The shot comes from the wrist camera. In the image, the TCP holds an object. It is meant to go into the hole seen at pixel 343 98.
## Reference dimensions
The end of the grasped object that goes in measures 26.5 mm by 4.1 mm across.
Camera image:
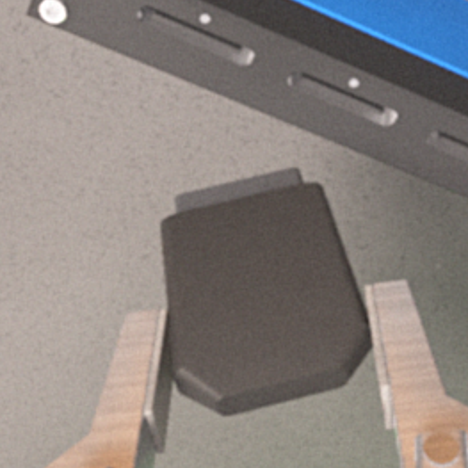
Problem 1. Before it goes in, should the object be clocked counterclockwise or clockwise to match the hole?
clockwise
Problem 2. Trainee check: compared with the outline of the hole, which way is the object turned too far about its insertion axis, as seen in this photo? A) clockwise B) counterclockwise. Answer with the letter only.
B
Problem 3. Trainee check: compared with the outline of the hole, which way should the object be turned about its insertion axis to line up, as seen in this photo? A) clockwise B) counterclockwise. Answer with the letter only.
A
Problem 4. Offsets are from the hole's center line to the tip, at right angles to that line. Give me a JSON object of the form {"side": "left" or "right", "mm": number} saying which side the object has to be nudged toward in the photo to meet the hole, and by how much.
{"side": "right", "mm": 22}
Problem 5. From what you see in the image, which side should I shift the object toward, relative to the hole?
The right
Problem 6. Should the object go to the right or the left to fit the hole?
It should go to the right.
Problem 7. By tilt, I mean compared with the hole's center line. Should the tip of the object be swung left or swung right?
It should be swung right.
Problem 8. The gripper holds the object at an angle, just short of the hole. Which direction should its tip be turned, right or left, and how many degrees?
Right, 13 degrees
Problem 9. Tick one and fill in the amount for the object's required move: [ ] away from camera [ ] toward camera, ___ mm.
Toward camera, 5 mm
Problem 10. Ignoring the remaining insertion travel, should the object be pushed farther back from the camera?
No.
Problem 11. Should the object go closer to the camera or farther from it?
Closer
